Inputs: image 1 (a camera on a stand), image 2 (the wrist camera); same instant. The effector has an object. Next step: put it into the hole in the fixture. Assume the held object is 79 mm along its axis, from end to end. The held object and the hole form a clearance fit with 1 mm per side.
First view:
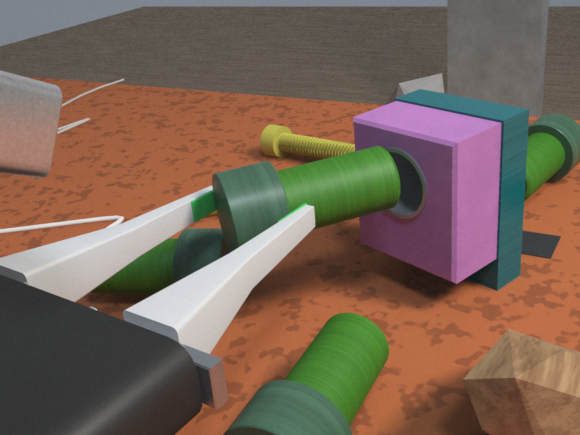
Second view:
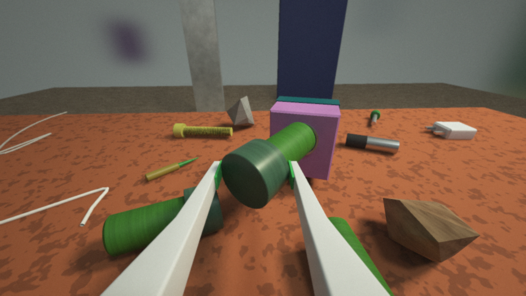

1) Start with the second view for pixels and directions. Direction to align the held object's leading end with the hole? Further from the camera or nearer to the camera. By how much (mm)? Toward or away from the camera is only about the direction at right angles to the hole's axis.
further, 7.2 mm

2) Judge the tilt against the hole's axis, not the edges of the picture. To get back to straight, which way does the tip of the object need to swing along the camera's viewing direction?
Away from the camera

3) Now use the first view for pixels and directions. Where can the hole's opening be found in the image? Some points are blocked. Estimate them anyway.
x=397, y=183

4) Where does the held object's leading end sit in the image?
x=387, y=176

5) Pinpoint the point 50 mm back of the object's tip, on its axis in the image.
x=287, y=202

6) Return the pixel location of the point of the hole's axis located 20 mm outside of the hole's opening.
x=367, y=197

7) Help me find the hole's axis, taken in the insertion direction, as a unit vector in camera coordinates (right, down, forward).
[0.76, -0.35, 0.55]

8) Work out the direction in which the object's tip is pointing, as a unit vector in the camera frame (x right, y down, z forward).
[0.94, -0.25, 0.23]

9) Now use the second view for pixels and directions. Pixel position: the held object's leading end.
x=300, y=136

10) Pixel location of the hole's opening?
x=299, y=140

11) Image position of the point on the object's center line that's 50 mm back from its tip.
x=269, y=161

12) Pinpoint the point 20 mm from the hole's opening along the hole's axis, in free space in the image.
x=297, y=149

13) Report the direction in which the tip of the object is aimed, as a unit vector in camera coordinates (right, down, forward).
[0.61, -0.41, 0.69]

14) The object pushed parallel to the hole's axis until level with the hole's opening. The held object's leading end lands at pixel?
x=301, y=133

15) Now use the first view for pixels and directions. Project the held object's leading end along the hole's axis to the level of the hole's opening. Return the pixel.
x=398, y=171

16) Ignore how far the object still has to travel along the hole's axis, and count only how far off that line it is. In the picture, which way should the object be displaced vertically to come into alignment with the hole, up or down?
Down
